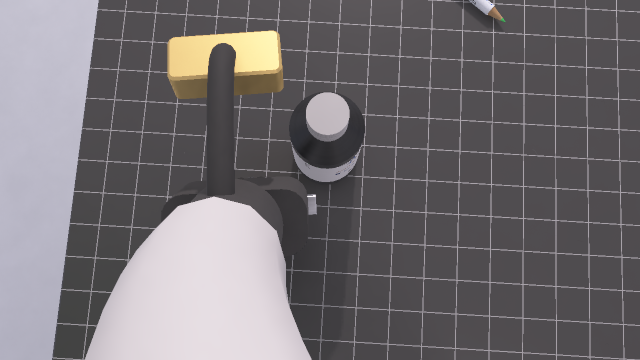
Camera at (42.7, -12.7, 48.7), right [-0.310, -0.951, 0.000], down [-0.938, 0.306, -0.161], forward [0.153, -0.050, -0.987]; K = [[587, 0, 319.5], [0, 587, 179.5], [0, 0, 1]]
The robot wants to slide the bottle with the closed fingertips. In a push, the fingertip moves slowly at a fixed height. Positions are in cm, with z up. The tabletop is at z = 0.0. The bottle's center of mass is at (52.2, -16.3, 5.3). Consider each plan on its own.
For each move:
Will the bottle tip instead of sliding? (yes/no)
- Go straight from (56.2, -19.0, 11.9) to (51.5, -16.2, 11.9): yes
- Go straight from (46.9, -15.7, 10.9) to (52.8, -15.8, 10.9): yes
